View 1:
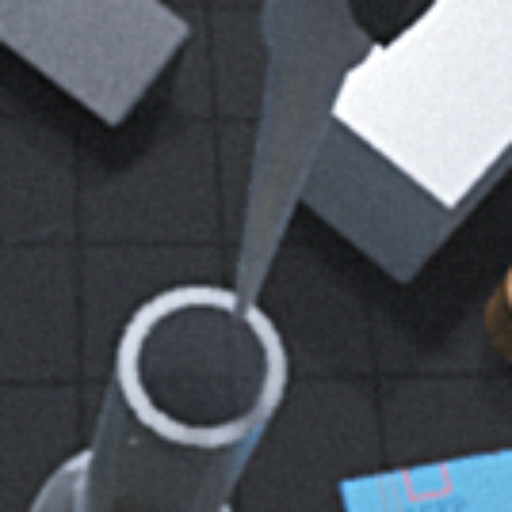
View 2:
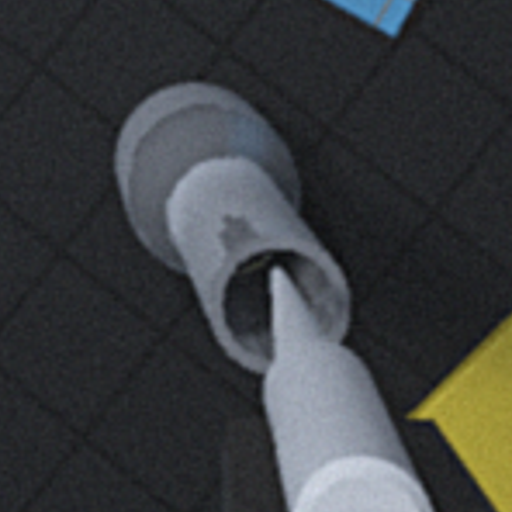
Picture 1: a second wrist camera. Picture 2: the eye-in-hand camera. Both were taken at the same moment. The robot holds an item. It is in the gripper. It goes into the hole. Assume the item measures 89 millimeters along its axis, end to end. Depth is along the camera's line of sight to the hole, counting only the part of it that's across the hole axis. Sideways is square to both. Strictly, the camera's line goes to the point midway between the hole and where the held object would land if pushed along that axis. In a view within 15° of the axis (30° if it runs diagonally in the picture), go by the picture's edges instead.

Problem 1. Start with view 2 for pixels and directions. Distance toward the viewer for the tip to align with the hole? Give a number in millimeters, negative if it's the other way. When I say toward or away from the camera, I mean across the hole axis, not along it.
-5

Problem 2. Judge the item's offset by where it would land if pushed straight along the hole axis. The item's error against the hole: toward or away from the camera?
Toward

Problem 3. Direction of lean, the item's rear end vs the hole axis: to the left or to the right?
Left

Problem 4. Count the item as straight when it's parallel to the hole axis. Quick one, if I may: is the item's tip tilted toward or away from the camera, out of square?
Away

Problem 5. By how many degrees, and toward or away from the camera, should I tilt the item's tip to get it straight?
5 degrees, toward the camera.
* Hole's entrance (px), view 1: (203, 364)
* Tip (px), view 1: (239, 314)
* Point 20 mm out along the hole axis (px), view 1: (231, 294)
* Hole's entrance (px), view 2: (278, 305)
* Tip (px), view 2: (277, 274)
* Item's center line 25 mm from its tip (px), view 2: (294, 322)
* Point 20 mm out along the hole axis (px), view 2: (306, 351)
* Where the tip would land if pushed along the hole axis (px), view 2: (271, 264)
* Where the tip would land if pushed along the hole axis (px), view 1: (232, 331)

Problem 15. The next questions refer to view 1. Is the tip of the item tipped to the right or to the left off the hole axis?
Right
